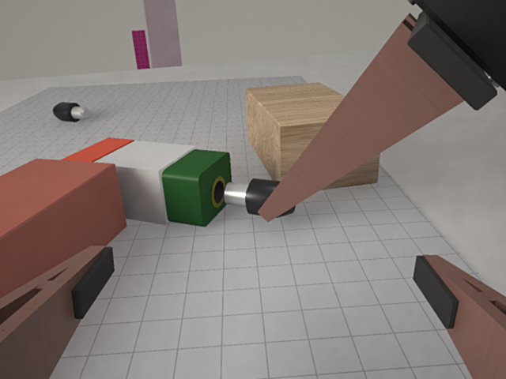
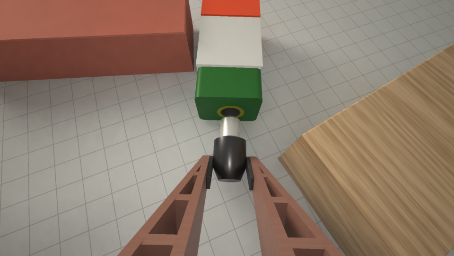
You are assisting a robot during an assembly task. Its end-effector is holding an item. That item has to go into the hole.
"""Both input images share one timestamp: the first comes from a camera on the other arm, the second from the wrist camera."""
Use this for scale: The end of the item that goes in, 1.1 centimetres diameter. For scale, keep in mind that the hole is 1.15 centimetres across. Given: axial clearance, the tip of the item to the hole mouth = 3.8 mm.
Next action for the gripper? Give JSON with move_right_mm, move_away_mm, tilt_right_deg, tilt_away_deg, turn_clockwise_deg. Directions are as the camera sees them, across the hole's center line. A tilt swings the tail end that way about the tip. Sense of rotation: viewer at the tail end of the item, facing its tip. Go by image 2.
{"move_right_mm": 0.0, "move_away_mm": 0.0, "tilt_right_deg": 0, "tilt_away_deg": 0, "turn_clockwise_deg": 0}
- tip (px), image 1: (225, 192)
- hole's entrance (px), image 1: (218, 192)
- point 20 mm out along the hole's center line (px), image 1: (256, 196)
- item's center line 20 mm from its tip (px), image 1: (264, 197)
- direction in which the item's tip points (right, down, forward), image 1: [-0.94, -0.11, 0.33]
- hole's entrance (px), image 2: (230, 112)
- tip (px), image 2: (230, 118)
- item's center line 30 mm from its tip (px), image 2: (229, 171)
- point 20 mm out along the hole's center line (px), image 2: (229, 145)
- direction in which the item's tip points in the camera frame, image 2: [0.02, -0.92, 0.39]
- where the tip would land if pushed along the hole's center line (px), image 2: (230, 112)
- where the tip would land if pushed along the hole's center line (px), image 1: (218, 191)

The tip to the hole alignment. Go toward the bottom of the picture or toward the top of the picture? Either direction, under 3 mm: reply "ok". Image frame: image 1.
ok
